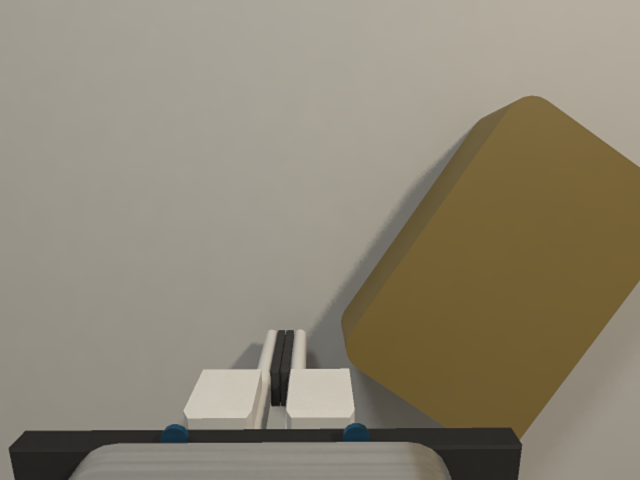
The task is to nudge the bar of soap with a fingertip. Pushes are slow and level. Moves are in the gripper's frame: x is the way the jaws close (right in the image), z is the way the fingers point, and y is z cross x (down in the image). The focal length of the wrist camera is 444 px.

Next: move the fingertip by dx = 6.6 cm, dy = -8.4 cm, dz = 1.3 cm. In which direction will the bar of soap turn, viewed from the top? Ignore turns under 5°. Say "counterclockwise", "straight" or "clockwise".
straight
